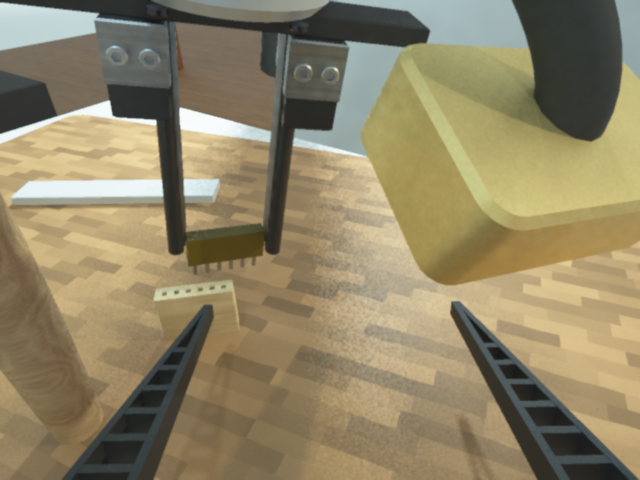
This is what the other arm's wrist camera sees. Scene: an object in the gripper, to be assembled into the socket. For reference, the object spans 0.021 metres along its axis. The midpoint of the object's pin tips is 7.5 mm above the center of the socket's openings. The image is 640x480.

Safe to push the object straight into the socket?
Not yet. Tilt the object's back end 7° to the left and 7° away from the viewer, pivoting on its leading end. Twist it 12° clockwise, as seen from its back end. Move the object 15 mm to the left. Then push it straight in.
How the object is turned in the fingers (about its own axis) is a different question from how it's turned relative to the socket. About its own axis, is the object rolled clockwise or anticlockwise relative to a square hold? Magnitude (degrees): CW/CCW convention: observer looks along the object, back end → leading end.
anticlockwise, 12°
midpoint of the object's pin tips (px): x=224, y=268
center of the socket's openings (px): x=193, y=289
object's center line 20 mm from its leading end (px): x=225, y=233
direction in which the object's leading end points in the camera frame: [-0.15, 0.76, 0.64]
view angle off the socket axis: 50°
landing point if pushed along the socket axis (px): x=227, y=282
